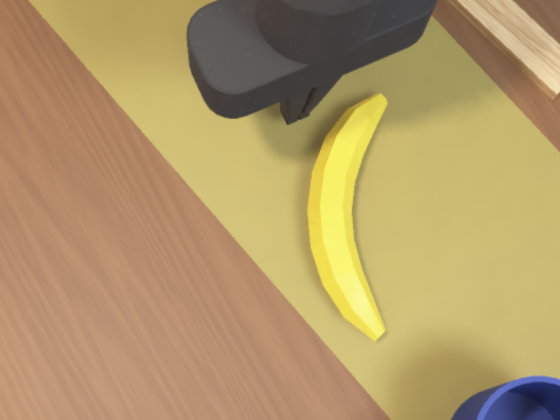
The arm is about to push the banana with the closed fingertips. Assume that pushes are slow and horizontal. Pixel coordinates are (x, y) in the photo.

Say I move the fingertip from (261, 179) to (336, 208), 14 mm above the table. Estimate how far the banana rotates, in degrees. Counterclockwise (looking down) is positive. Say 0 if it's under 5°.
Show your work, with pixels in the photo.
In the photo, it goes mostly right.
The center of mass is at (342, 210).
The push's line passes through the center of mass.
Pushing right, through the center of mass, slides it with almost no turn.
Answer: 0
